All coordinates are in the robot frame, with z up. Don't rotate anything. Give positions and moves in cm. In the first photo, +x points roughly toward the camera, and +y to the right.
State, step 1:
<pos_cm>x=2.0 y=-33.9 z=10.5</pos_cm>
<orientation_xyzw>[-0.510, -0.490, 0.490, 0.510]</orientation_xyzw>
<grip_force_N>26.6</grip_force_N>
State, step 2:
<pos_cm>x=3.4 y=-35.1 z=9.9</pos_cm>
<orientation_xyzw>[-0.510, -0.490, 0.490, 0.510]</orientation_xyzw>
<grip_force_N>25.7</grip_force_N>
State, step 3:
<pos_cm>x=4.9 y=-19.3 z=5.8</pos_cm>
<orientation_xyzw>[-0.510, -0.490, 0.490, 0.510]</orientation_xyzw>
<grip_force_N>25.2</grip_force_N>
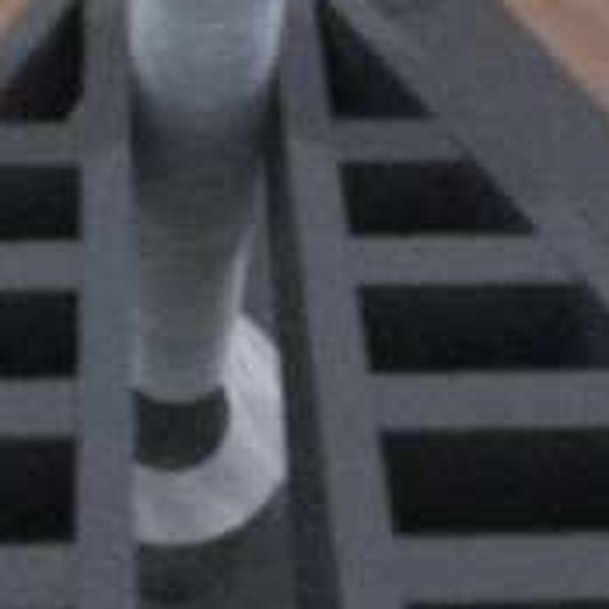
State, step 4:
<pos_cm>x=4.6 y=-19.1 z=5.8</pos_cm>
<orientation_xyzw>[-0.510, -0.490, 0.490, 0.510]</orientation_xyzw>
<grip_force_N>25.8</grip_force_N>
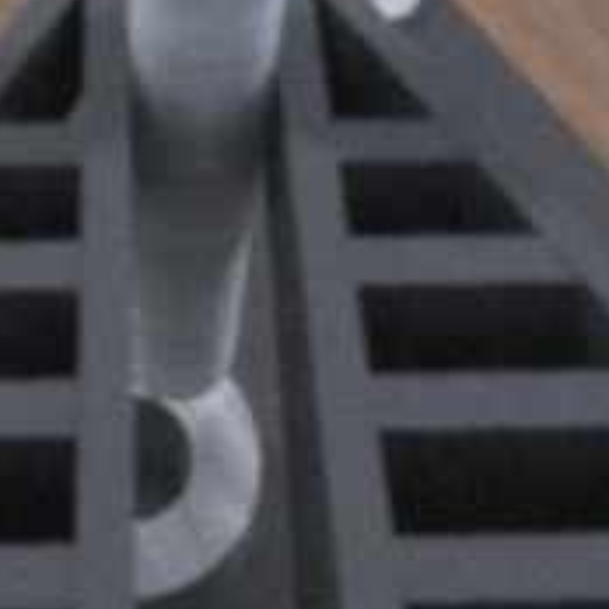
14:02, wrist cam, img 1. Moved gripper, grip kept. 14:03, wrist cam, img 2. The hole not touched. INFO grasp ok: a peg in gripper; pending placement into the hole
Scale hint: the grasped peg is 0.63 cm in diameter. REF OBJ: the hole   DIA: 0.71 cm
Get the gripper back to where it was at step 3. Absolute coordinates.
x=4.9 y=-19.3 z=5.8
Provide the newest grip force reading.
25.8 N
